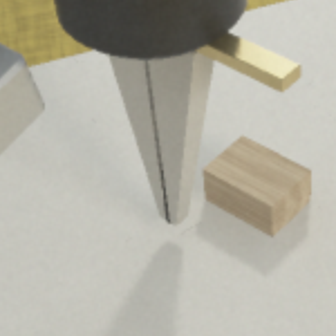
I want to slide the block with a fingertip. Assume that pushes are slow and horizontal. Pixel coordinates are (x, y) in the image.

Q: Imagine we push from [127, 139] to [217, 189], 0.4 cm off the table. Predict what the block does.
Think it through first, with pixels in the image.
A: In the image, it goes mostly right.
The center of mass is at [257, 185]. Projected to the push's height, it's at [257, 193].
The push's line passes below the center of mass.
Pushing right, below the center of mass, turns it counterclockwise.
Answer: It slides, and turns counterclockwise by about 5° (seen from above).
